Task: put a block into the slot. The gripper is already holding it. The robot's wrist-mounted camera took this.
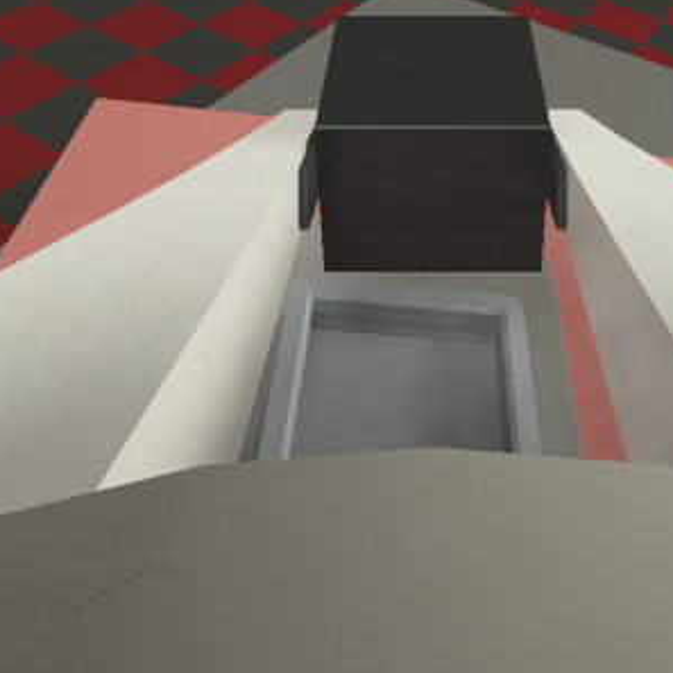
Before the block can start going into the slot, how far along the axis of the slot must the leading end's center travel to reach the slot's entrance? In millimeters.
38.0 mm

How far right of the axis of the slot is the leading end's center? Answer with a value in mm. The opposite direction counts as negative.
-0.2

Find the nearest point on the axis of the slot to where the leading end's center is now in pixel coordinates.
[433, 205]

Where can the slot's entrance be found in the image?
[405, 381]

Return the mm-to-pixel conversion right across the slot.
5.8

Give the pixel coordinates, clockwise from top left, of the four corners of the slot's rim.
[313, 293], [501, 311], [517, 488], [285, 469]

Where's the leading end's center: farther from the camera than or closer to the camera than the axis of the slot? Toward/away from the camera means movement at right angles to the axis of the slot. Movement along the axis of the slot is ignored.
Farther

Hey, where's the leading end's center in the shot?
[432, 201]

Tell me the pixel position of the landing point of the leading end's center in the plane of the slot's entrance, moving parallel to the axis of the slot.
[405, 377]

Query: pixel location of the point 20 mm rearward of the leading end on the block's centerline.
[432, 92]

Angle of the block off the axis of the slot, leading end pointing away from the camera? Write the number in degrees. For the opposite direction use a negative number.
2

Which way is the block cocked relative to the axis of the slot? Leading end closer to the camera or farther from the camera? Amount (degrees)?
Farther, 2°
